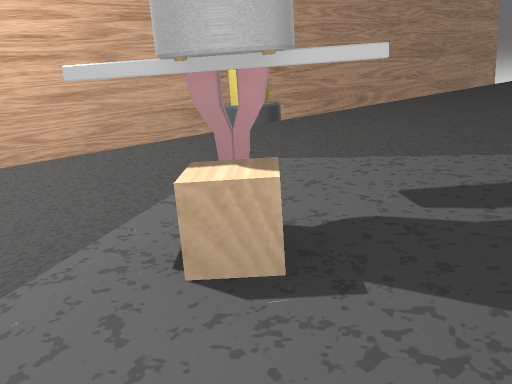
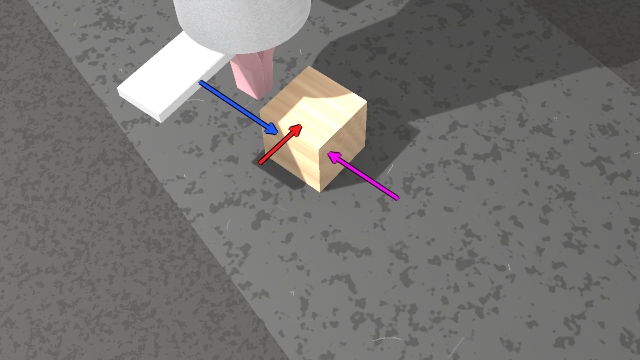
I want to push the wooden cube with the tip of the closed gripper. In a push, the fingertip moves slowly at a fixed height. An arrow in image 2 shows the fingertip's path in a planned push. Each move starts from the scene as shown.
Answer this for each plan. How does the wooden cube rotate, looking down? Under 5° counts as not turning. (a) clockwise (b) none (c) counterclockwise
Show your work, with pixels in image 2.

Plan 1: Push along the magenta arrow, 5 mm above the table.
Center of mass: (314, 129)
Path: (397, 198) to (330, 154)
The line of the push goes through the center of mass.
That leaves almost no lever to turn it.
Answer: b

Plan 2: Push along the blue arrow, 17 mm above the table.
Center of mass: (314, 129)
Path: (200, 82) to (275, 132)
Looking along the push, its line passes 13 mm right of the center of mass.
Pushing on the right turns it counterclockwise.
Answer: c
